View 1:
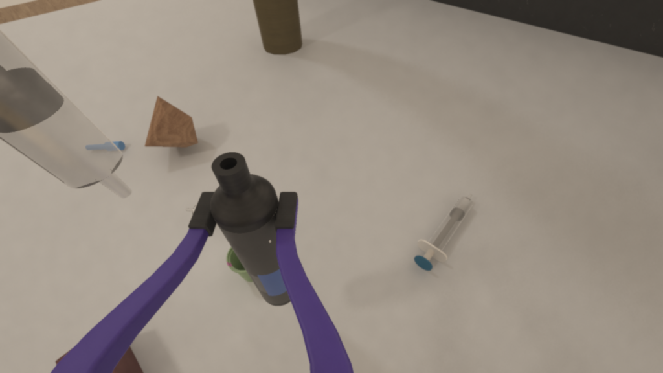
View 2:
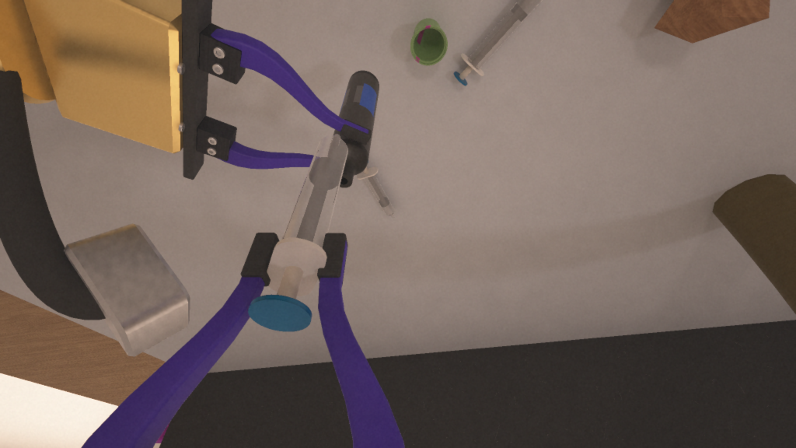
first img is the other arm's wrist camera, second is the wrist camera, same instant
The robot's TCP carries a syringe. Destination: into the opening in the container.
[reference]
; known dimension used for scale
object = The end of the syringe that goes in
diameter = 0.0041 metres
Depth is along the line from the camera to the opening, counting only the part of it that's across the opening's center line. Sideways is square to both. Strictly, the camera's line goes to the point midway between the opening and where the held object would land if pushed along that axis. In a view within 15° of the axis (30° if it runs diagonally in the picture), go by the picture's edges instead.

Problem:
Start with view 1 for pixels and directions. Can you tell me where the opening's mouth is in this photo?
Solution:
(228, 163)
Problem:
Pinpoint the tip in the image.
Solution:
(125, 193)
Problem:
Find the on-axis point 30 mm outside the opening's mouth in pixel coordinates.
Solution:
(188, 68)
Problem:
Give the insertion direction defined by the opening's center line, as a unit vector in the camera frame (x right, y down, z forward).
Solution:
[0.00, 0.64, 0.77]
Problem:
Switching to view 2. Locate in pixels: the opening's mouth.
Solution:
(343, 181)
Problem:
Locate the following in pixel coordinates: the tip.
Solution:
(337, 137)
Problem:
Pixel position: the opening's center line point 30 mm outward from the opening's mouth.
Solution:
(333, 222)
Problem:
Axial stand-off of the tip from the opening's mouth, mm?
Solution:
0.3 mm
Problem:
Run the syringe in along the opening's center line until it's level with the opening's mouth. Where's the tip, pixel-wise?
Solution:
(337, 136)
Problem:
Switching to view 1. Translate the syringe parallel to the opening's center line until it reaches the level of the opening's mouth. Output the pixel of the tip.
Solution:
(126, 194)
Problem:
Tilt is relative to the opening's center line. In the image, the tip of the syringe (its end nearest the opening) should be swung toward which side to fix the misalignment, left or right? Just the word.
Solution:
left
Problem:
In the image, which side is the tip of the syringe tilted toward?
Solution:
Right
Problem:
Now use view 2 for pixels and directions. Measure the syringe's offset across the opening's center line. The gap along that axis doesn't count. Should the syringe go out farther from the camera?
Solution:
Yes
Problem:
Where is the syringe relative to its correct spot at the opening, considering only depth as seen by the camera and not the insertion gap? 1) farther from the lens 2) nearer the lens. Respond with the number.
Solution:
2
